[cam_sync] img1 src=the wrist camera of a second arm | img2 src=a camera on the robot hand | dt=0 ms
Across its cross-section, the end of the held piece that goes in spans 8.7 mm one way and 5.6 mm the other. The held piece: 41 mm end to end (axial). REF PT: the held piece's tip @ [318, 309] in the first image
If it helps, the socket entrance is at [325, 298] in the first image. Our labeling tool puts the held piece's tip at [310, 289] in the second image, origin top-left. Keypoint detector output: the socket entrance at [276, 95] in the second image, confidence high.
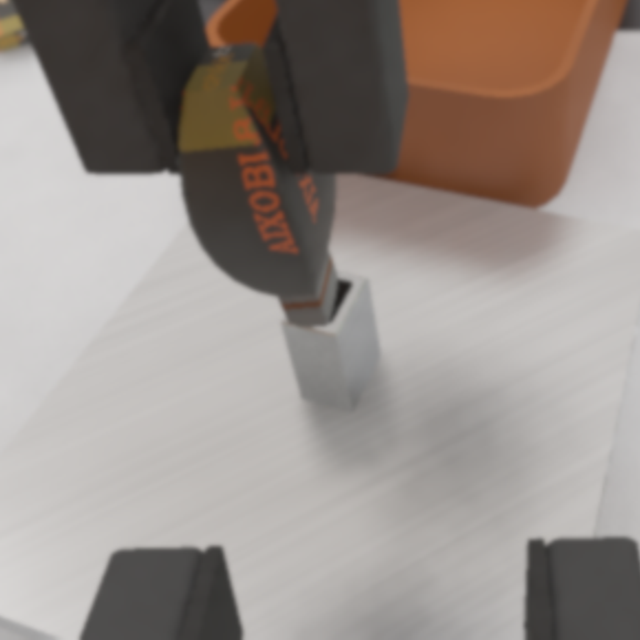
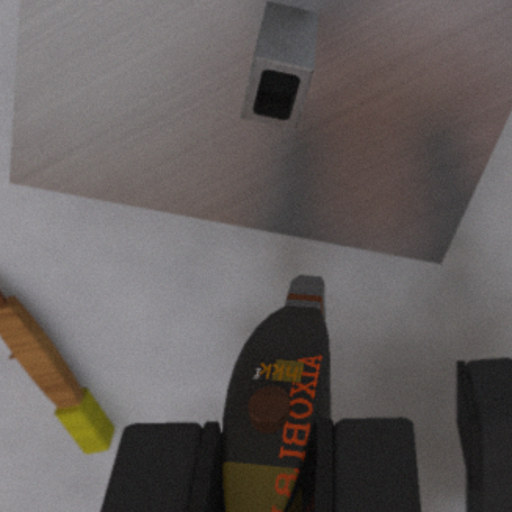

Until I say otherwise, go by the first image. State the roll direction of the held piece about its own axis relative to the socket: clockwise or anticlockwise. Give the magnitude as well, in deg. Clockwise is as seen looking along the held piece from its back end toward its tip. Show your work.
Across its tip, its midline runs from [304, 310] to [332, 308]
Matched to the socket, that would run from [305, 307] to [330, 311]
So it's rolled about 15° anticlockwise
So: 15° anticlockwise
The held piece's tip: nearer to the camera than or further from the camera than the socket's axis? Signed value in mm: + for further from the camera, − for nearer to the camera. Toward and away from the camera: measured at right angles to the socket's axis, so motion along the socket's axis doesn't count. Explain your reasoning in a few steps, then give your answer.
The first image: tip at [318, 309], socket at [325, 298]
The second image: tip at [310, 289], socket at [276, 95]
Let g be the gap along the axis, d the offset away from the first image's camera, and s the offset to the right in the first image
s ≈ -1.4 mm
In the first image it looks -1.2 mm out along the axis: 0.66 g + 0.75 d + 0.01 s = -1.2
In the second image it looks 31.4 mm out along the axis: 0.55 g - 0.72 d - 0.42 s = 31.4
Solving: g = 25.1 mm, d = -23.6 mm
So: -23.6
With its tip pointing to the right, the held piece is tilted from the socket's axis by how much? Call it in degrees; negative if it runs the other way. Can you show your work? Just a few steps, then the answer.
Tip at [318, 309]
30 mm back along its center line: [251, 143]
If it were straight, that would be at [280, 146]
The difference has a component of 27.9 px to the left
At about 8.7 px/mm, that's 27.9 / 8.7 = 3.2 mm
Its back end leans asin(3.2 / 30) = 6° that way, so its tip points to the right
So: 6
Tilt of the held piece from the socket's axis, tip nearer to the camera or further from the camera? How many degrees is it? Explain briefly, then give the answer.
Tip at [318, 309]
30 mm back along its center line: [251, 143]
If it were straight, that would be at [280, 146]
The difference has a component of 10.8 px further from the camera
At about 5.2 px/mm, that's 10.8 / 5.2 = 2.1 mm
Its back end leans asin(2.1 / 30) = 4° that way, so its tip points nearer to the camera
So: 4° nearer
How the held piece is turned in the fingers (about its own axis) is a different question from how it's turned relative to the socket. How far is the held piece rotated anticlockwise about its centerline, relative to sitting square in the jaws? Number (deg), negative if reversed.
0
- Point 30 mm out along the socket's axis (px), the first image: [298, 174]
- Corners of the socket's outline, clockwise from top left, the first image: [320, 274], [354, 282], [330, 324], [295, 316]
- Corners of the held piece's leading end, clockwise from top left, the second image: [298, 274], [322, 276], [323, 303], [299, 301]
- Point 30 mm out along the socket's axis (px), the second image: [259, 206]
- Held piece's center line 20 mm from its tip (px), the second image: [287, 394]
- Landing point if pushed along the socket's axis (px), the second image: [315, 191]
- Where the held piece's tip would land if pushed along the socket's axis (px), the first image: [341, 411]
